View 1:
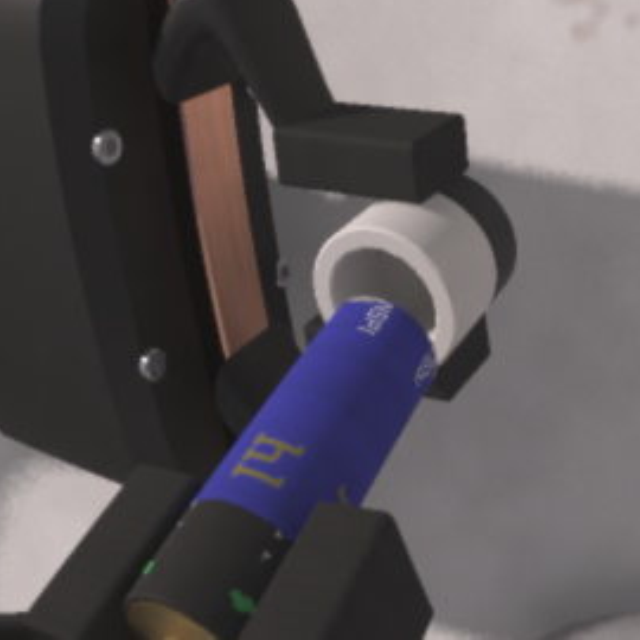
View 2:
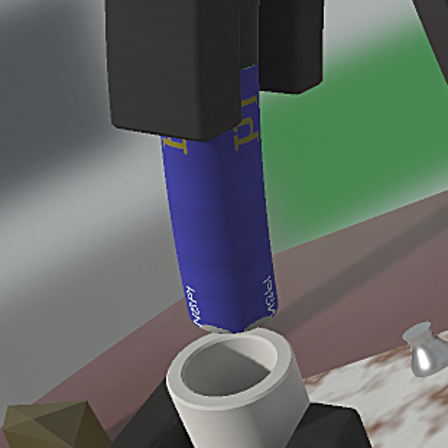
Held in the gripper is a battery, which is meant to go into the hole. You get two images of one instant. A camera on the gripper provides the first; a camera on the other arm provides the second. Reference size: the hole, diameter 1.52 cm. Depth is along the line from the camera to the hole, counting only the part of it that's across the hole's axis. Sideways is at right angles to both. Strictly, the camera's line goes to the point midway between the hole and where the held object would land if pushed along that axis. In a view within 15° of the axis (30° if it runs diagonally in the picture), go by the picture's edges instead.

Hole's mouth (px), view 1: x=382, y=304
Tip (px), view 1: x=384, y=344
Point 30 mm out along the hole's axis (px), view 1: x=262, y=426
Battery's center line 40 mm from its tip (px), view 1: x=233, y=578
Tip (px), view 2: x=233, y=308
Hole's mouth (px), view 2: x=228, y=363
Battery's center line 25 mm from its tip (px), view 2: x=211, y=147
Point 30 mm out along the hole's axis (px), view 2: x=173, y=174
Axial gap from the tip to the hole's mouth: 7.5 mm
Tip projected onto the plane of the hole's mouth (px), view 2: x=247, y=350
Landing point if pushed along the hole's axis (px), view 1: x=410, y=317
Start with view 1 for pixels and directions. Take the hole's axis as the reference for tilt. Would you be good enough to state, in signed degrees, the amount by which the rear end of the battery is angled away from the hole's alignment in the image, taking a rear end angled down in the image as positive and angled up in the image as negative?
+6°
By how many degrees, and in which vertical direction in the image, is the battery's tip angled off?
6° up
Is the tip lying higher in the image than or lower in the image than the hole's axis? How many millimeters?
Lower, 3.6 mm
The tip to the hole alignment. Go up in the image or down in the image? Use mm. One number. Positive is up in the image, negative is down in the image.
3.6
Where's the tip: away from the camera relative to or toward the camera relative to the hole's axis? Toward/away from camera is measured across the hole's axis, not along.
Toward
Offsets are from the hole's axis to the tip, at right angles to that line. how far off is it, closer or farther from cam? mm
closer, 1.9 mm
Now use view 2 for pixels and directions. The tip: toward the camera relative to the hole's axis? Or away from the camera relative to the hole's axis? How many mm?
Away, 2.0 mm
